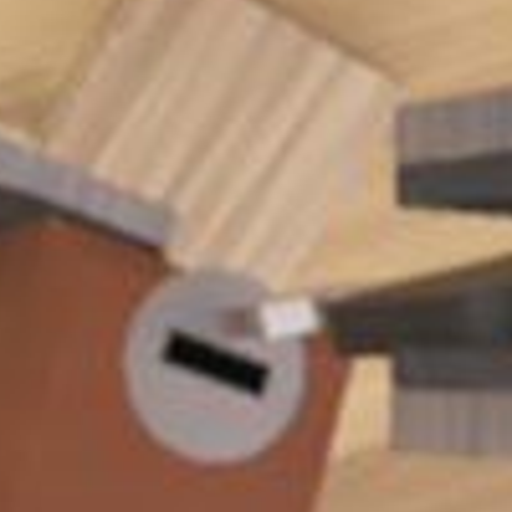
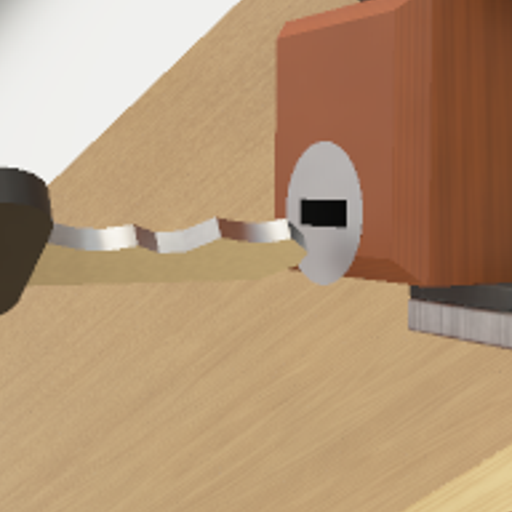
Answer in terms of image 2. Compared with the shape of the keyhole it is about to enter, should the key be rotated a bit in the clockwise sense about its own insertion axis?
Yes
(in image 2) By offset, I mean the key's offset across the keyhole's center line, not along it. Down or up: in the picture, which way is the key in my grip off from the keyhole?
down
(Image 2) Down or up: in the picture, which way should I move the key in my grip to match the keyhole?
up
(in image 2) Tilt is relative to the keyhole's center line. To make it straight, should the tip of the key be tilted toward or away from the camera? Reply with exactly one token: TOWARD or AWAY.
AWAY
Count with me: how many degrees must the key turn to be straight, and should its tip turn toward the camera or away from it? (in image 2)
2 degrees, away from the camera.
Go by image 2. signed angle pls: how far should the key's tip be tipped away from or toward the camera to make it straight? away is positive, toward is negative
+2°
